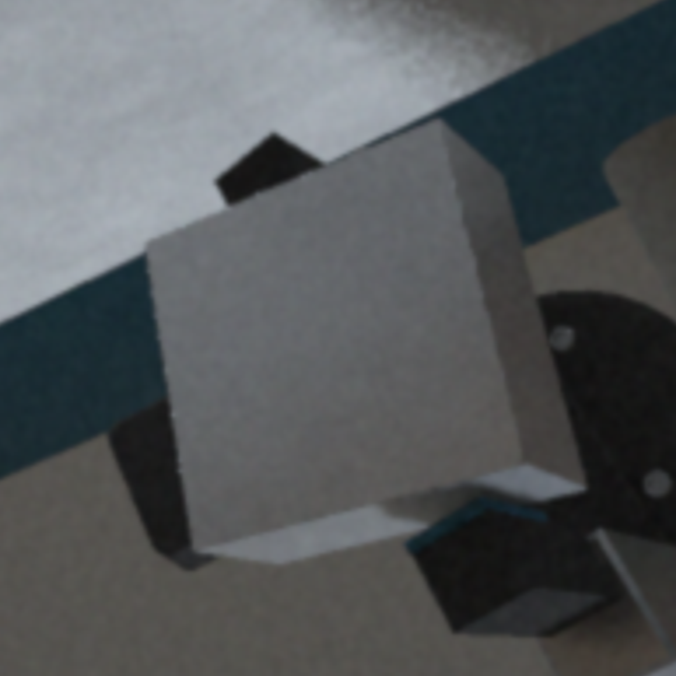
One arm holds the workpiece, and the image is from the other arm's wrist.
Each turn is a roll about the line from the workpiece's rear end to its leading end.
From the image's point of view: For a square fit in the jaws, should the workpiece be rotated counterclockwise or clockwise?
counterclockwise
